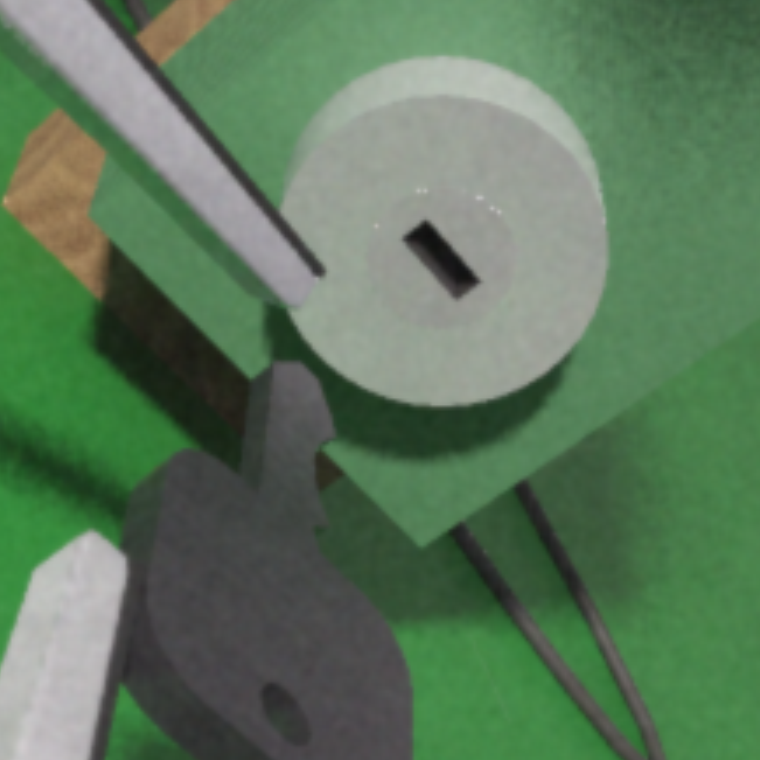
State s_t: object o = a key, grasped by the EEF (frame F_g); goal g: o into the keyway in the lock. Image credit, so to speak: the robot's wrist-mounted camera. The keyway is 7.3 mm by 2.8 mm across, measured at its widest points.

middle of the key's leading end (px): (298, 380)
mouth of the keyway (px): (441, 260)
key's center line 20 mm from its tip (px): (282, 547)
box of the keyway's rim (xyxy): [400, 218, 482, 301]
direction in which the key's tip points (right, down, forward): [-0.02, -0.69, 0.72]
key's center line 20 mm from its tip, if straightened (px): (279, 549)
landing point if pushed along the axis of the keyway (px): (319, 188)
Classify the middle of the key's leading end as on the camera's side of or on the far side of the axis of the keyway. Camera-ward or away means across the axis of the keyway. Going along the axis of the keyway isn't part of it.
camera's side
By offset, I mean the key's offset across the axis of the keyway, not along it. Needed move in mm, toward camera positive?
-5.5 mm
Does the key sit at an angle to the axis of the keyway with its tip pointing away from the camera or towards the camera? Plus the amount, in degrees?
0°
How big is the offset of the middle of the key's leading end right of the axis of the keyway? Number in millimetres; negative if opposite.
-10.4
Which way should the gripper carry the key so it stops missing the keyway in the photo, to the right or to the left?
It should carry it to the right.
